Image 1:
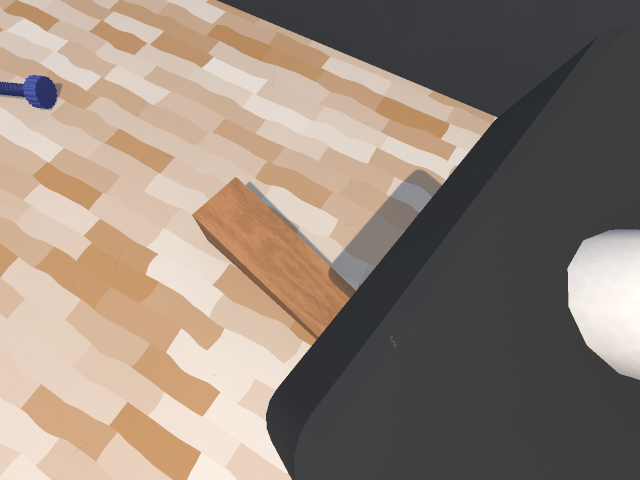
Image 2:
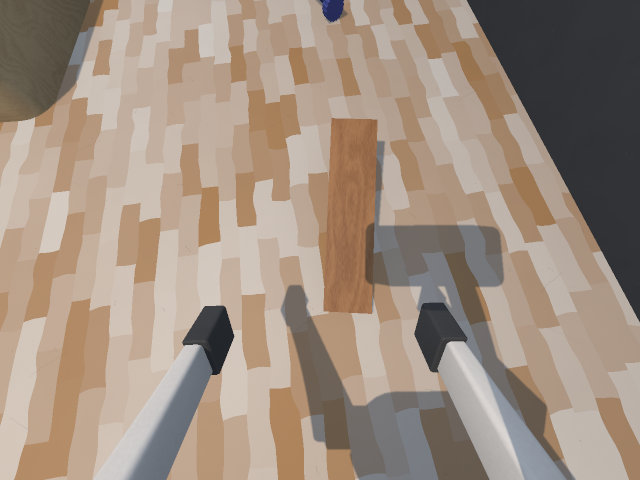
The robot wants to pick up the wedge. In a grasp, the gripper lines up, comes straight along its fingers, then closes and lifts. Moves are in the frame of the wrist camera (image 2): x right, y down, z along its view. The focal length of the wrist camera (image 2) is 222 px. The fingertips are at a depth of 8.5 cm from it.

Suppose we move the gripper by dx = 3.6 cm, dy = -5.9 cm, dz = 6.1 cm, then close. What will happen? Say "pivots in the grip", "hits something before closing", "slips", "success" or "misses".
success

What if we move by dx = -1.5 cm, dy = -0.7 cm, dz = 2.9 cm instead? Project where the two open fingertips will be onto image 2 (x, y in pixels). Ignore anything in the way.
(223, 288) and (362, 286)

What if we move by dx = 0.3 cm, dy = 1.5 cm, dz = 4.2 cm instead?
(266, 321) and (391, 319)
